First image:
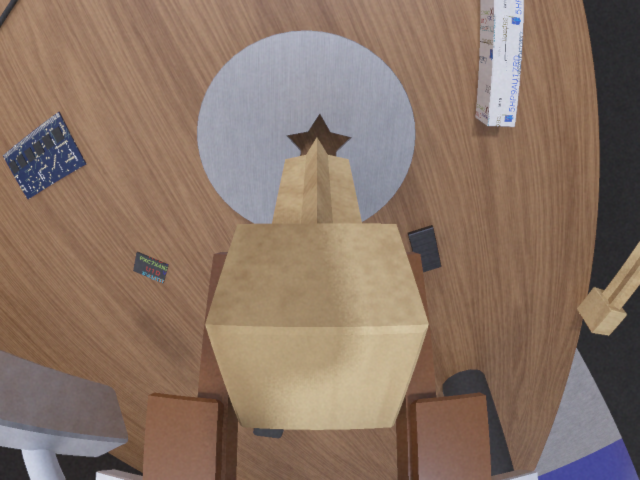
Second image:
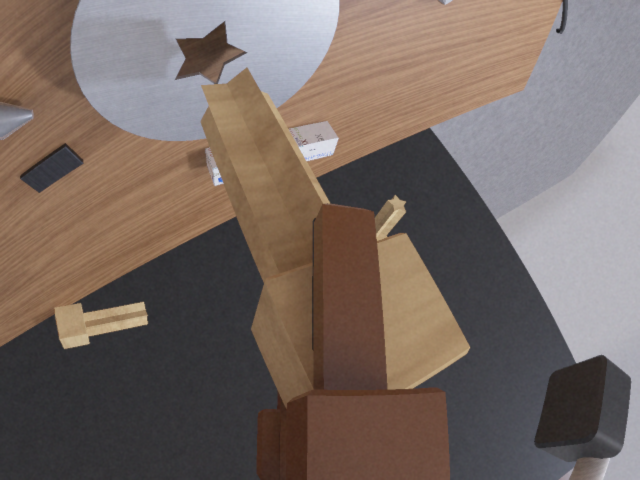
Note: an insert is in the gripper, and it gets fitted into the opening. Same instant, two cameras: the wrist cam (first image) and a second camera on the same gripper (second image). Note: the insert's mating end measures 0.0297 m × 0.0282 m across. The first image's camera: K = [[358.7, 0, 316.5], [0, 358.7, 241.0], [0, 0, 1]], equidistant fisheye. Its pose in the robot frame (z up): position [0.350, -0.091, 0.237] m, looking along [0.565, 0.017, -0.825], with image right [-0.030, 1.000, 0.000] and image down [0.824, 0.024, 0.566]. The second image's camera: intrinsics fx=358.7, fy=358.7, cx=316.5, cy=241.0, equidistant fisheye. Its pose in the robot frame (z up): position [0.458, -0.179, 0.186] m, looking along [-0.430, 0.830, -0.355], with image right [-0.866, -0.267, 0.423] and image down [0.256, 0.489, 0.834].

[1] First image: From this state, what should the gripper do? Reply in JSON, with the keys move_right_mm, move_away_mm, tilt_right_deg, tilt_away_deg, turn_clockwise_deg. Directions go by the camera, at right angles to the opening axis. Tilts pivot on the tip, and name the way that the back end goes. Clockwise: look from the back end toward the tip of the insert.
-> {"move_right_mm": 1.0, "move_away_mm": 1.1, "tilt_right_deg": 0, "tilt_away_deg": 0, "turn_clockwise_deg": 2}
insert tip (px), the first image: (316, 168)
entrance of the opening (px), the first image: (318, 146)
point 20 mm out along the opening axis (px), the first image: (318, 159)
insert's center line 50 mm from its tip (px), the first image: (316, 223)
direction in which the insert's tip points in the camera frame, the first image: [0.00, -0.57, 0.82]
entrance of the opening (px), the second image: (208, 56)
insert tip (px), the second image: (231, 98)
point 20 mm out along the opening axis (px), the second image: (218, 79)
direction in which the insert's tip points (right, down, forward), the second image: [-0.42, -0.83, 0.36]
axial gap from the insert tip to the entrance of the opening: 35.1 mm
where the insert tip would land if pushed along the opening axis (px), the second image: (210, 54)
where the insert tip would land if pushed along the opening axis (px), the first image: (316, 144)
